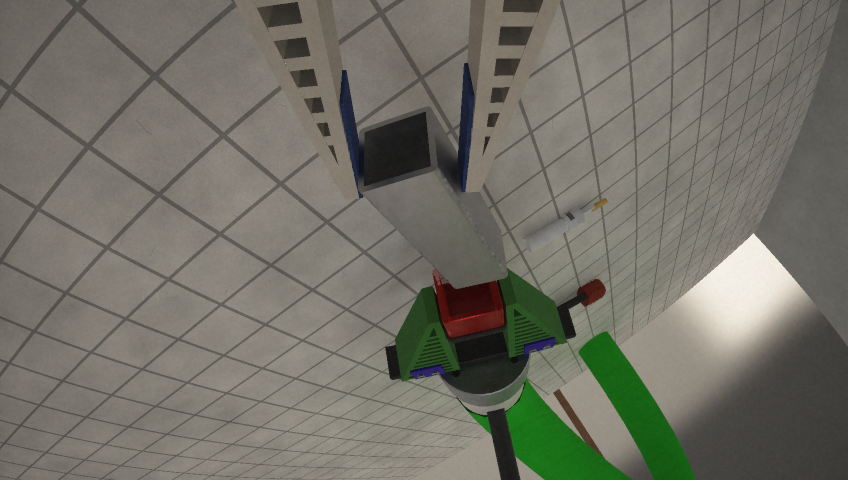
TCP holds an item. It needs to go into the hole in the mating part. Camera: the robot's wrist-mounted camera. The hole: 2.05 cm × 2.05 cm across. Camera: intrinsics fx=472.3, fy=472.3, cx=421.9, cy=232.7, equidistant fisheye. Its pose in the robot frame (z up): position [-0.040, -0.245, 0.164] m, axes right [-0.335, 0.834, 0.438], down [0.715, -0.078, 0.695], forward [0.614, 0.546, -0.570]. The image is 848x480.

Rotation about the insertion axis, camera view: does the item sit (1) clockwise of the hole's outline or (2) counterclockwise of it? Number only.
1
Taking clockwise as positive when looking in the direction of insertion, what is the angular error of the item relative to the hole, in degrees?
6°
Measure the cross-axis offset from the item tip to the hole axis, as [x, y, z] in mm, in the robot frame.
[3.0, -4.7, -3.3]
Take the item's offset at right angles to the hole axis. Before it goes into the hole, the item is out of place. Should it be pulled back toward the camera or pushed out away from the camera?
Pushed out
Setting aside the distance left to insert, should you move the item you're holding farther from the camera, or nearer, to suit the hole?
Farther
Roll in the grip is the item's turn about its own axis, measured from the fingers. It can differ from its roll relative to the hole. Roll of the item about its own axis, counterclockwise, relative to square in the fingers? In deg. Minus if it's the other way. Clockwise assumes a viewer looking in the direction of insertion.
0
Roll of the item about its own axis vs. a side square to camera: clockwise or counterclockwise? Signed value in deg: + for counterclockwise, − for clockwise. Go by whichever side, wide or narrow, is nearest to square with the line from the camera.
-26
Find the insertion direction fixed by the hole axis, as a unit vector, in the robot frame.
[0.81, 0.58, -0.08]
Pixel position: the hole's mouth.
x=466, y=288
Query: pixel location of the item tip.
x=477, y=257
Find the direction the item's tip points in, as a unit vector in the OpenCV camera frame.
[0.38, 0.42, 0.82]
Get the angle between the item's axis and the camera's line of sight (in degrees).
28 degrees
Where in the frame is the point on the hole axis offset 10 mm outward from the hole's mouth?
x=464, y=279
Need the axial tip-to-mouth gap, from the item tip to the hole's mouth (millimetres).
29 mm
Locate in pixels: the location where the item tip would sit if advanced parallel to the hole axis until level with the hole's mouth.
x=482, y=288
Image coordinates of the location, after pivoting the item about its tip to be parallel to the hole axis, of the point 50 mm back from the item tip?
x=462, y=175
